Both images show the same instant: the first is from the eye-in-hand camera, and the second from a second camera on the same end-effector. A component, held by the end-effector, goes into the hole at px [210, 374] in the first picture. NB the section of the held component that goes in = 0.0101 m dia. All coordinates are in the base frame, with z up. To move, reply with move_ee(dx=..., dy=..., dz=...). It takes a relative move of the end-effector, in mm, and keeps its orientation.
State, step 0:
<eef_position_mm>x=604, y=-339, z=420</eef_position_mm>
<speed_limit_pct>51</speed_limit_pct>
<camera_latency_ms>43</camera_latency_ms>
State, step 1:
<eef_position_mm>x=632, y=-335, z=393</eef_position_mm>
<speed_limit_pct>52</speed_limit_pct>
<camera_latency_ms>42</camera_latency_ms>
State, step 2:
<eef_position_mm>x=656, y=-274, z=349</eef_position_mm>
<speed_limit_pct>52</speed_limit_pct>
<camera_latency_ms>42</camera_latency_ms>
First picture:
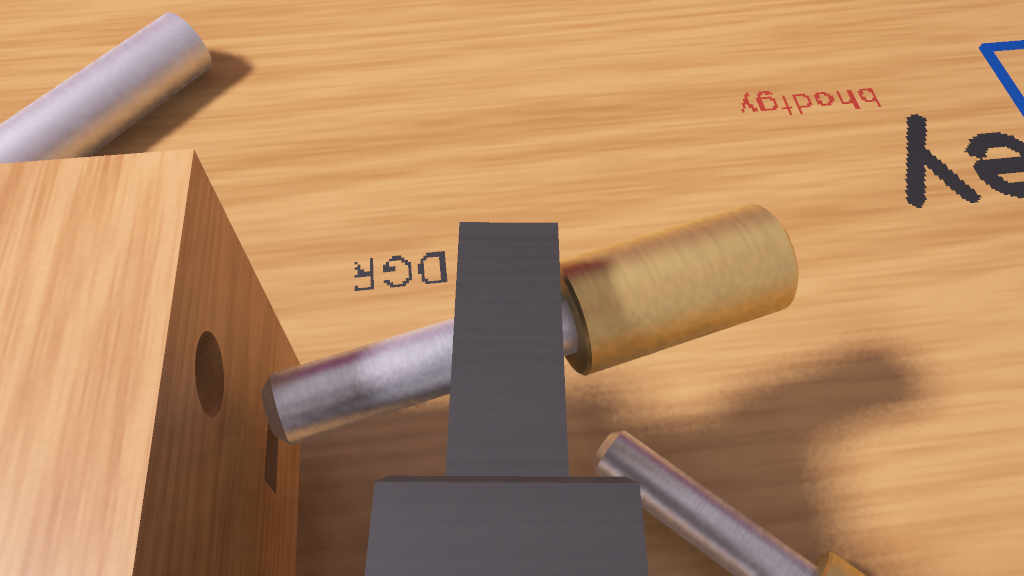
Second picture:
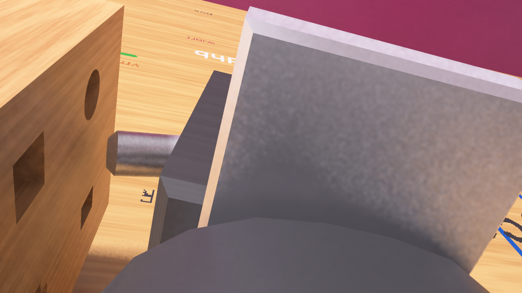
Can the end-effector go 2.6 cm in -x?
move_ee(dx=-26, dy=0, dz=0)
